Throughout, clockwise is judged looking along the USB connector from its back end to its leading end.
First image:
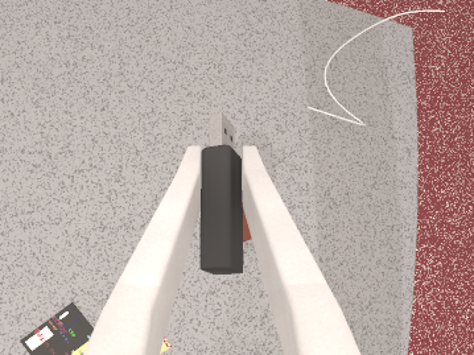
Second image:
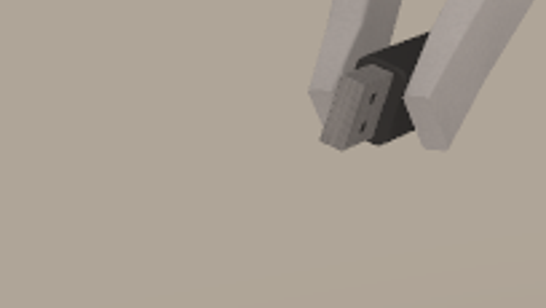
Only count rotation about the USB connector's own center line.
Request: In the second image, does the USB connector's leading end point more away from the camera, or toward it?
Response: toward
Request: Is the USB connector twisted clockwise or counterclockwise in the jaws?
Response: counterclockwise
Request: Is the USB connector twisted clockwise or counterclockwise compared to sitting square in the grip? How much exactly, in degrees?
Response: counterclockwise, 21°
